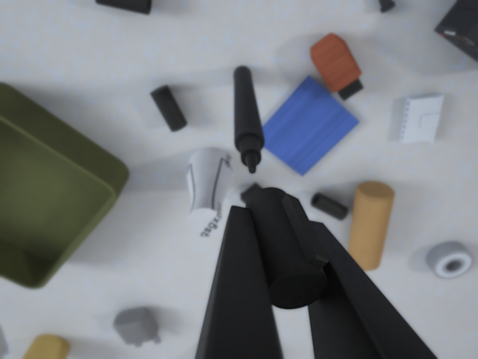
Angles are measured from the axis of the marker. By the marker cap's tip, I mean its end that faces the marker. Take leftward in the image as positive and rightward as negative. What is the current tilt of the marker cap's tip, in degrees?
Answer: 7°
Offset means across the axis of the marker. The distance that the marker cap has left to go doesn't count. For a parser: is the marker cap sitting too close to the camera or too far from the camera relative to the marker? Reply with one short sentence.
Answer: It is too far from the camera.
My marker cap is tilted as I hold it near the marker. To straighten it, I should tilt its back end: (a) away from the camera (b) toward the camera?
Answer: b
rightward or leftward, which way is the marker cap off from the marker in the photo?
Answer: rightward
